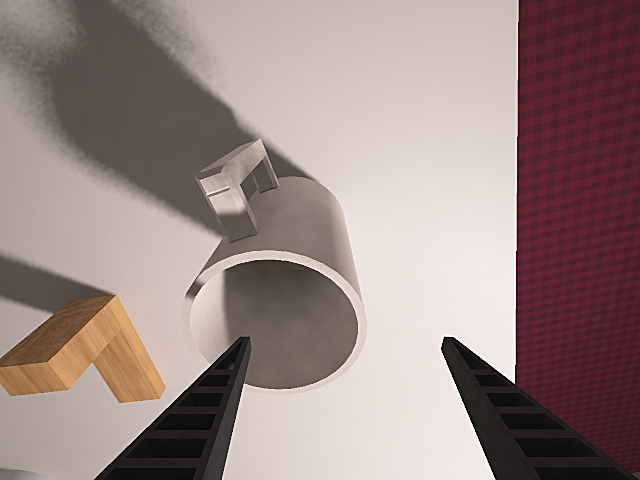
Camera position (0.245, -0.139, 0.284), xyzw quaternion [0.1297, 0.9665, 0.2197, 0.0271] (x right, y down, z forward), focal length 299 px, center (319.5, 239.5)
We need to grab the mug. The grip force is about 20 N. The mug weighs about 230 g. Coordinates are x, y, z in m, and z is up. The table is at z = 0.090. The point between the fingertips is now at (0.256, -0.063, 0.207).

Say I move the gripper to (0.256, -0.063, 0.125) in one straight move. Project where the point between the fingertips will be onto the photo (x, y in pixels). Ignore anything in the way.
(334, 240)

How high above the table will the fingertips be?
0.035 m

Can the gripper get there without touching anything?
No.

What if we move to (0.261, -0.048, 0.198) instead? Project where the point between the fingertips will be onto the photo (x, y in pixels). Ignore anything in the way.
(341, 357)

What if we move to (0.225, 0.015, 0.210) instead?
(458, 465)
